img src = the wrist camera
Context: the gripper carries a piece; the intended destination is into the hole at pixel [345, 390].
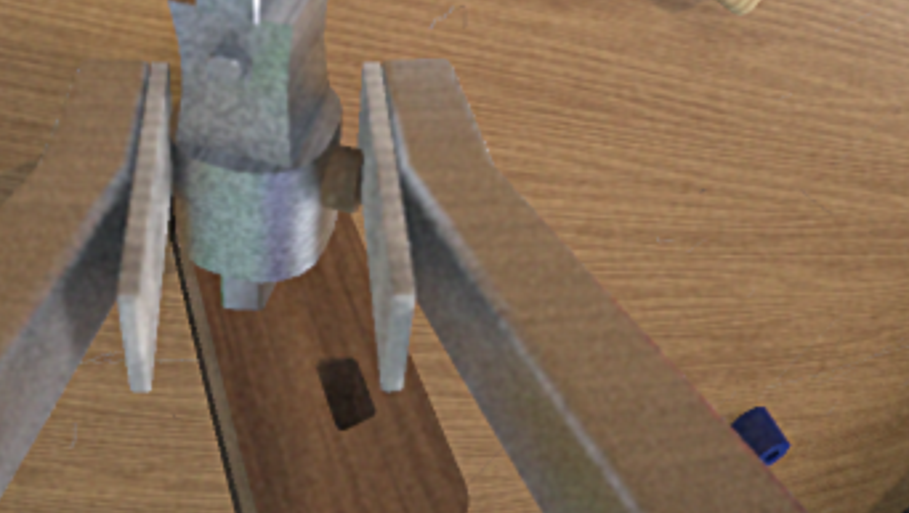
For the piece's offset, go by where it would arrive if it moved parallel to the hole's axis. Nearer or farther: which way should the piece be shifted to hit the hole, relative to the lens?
Nearer
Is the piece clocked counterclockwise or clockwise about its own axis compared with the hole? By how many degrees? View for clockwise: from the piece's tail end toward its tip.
Clockwise, 32.8°
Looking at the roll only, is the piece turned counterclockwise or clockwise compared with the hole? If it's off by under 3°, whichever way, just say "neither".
Clockwise
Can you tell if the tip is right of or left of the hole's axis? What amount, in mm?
Left, 12 mm
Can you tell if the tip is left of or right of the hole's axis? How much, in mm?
Left, 12 mm
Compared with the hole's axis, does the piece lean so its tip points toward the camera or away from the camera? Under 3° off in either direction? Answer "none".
none
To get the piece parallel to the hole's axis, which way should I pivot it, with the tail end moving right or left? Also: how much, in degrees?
Left, 0.8°
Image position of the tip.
[257, 280]
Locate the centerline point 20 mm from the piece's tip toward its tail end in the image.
[256, 169]
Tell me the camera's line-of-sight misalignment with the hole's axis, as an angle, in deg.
35.9°
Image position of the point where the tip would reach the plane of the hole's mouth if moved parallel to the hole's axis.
[260, 363]
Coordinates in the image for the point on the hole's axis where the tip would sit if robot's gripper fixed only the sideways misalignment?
[350, 307]
